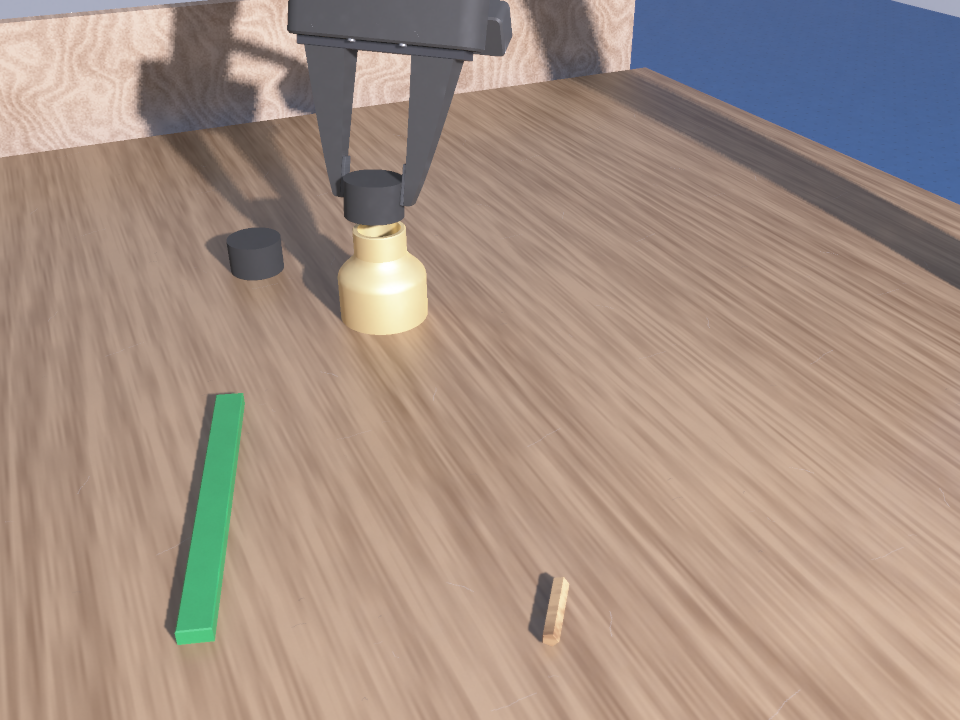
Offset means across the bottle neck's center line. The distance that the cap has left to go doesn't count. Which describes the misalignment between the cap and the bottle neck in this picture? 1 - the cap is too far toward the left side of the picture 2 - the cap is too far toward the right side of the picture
1
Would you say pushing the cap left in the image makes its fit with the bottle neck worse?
Yes
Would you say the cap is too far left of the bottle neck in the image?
Yes
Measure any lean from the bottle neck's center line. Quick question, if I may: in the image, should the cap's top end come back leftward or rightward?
It should come back 3° leftward.
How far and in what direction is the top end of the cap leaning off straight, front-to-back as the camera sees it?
4° away from the camera
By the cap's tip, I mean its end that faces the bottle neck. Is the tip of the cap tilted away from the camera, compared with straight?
No
